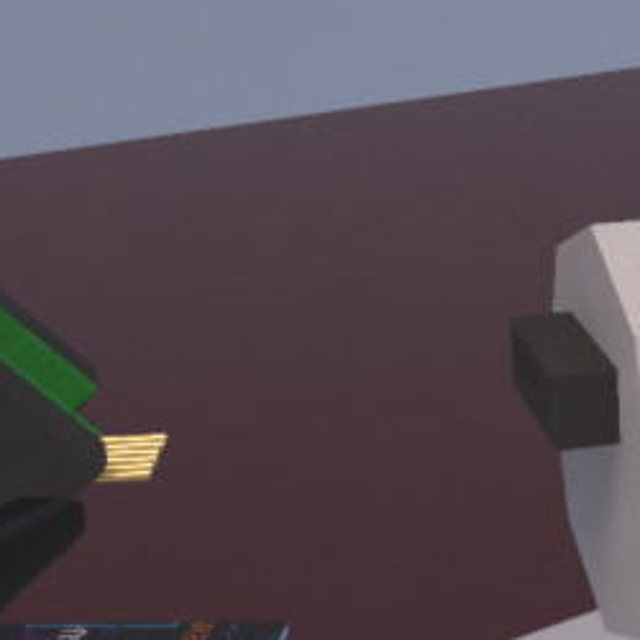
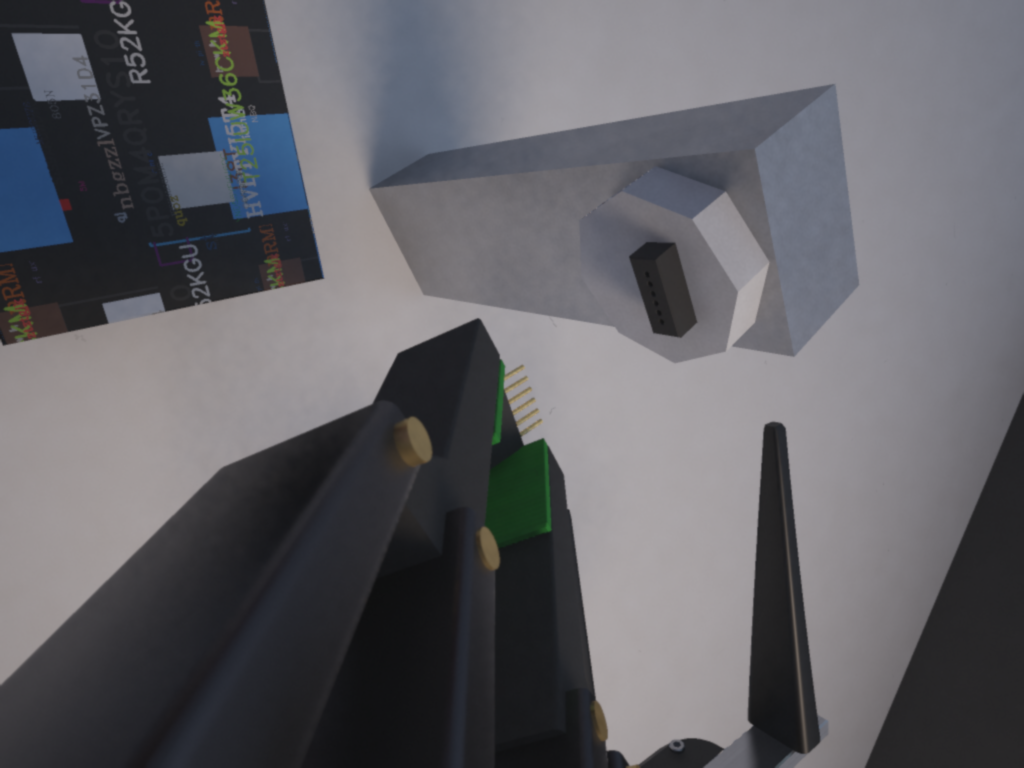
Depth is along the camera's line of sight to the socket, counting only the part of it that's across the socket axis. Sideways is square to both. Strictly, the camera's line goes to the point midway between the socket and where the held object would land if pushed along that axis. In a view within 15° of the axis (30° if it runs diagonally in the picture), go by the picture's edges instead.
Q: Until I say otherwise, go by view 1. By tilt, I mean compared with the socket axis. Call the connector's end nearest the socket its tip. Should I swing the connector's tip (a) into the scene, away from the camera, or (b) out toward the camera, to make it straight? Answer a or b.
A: a

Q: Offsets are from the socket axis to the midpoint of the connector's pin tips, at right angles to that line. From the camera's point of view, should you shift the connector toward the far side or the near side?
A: The near side

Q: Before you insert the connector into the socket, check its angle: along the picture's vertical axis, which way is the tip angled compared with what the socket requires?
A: Down

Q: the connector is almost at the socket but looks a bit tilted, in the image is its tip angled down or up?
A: its tip is angled down.

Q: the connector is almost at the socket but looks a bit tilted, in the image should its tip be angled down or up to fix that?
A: its tip should be angled up.

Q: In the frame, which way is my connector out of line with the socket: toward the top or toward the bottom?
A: bottom
